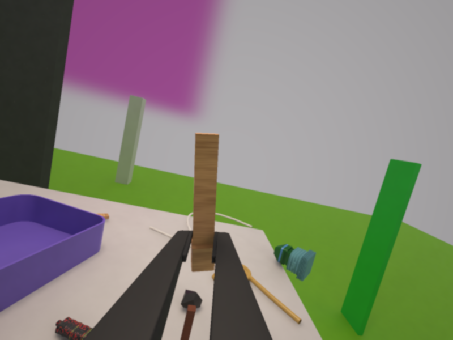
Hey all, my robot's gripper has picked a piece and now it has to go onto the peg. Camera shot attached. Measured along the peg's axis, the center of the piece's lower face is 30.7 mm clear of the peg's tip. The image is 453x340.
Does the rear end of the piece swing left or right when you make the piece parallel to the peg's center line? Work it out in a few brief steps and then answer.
Leading end at [202, 264]
50 mm back along its center line: [205, 188]
If it were straight, that would be at [220, 188]
The difference has a component of 14.4 px left
At about 1.7 px/mm, that's 14.4 / 1.7 = 8.5 mm
Its rear end leans asin(8.5 / 50) = 10° that way, so its leading end points right
Answer: Right
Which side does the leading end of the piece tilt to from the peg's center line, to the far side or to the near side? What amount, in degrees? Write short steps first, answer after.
If it were straight, the piece would be seen about 60° from end-on
It's seen about 55° from end-on
Its rear end leans 60 - 55 = 5° to the near side, so its leading end points to the far side
Answer: 5 deg to the far side
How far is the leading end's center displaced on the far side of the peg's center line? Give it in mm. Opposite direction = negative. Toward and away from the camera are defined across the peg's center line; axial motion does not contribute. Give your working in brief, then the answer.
Leading end at [202, 264], peg at [191, 308]
Gap along the axis ≈ 30.7 mm
Pushed straight on, it lands at [192, 308]
Its miss has a component of 0.0 px to the far side
Scale that way ≈ 1.13 px/mm
Offset = 0.0 / 1.13 = 0.0 mm
Answer: 0.0
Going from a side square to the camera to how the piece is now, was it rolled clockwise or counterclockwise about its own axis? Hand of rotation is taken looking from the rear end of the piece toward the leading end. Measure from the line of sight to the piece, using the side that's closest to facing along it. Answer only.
Counterclockwise
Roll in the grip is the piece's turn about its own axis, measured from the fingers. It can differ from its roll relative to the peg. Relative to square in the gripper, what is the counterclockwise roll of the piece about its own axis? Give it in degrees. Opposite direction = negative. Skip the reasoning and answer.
10
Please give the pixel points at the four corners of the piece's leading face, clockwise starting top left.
[190, 258], [211, 257], [214, 270], [191, 272]
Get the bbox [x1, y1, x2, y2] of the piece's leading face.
[190, 257, 214, 272]
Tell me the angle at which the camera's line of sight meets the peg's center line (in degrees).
51
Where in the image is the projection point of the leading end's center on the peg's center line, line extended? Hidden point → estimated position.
[202, 264]
